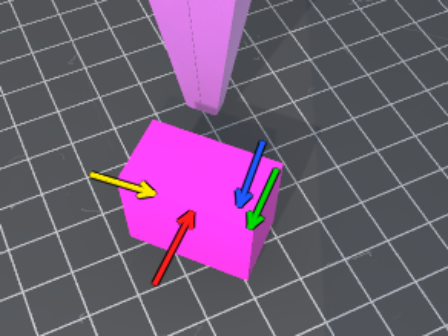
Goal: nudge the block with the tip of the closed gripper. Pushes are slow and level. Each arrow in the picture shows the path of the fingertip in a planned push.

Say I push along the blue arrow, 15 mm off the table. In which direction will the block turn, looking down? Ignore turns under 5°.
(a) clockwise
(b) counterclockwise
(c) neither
a
